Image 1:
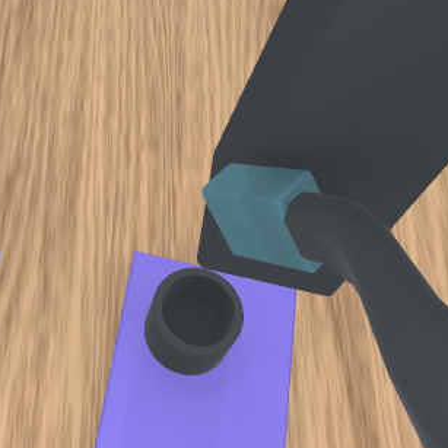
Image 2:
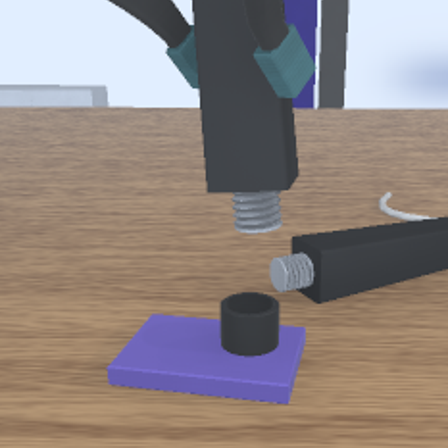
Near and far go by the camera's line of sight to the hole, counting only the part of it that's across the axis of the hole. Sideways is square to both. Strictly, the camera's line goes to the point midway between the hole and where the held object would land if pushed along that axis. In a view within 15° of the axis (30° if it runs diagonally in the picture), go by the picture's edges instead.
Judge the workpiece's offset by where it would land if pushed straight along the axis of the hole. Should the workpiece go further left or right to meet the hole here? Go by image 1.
left

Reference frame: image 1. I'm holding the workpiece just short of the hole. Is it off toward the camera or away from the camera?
It's off away from the camera.

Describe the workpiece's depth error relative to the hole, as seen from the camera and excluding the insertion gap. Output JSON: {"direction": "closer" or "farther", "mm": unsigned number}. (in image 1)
{"direction": "farther", "mm": 5.8}

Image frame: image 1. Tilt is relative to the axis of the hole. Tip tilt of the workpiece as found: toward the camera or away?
As found, the tip is tilted 5° away from the camera.

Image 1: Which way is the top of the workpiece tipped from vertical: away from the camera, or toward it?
toward
